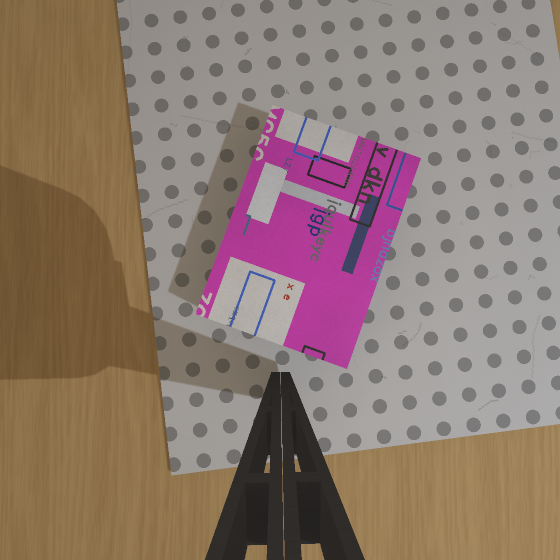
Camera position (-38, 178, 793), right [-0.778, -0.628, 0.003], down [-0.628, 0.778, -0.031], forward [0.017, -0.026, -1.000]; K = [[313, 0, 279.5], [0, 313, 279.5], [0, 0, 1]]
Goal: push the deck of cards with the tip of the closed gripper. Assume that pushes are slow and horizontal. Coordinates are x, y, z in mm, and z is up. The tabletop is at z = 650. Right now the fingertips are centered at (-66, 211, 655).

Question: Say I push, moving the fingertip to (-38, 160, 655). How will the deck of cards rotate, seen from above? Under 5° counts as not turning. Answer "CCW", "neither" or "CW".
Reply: neither
